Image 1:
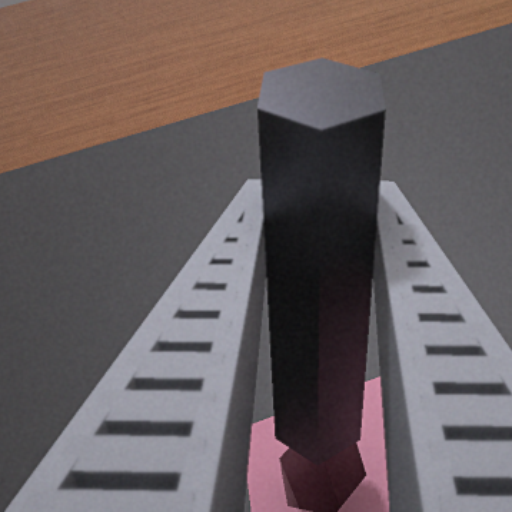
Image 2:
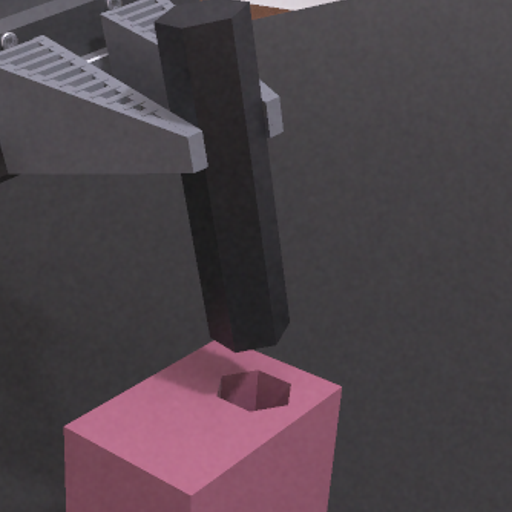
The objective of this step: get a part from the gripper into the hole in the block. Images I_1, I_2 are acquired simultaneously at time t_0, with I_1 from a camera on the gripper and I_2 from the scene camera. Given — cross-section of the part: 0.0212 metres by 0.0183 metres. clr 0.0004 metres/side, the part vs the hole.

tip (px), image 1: (318, 414)
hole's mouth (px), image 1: (321, 466)
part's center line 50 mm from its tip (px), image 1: (319, 252)
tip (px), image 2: (249, 329)
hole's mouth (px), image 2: (254, 390)
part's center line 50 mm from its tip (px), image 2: (223, 154)
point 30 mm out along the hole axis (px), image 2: (261, 290)
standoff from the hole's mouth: 19.6 mm
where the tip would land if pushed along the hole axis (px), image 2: (245, 393)
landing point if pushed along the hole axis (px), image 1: (334, 464)

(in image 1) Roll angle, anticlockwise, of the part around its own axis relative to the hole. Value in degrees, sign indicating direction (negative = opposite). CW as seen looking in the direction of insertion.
-15

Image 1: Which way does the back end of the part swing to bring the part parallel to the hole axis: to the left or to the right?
left

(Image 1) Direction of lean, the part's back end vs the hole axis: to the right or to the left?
right

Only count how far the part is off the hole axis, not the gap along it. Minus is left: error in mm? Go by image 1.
3.0 mm

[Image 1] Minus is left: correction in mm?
-3.0 mm

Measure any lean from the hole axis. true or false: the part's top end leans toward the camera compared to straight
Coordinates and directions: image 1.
true
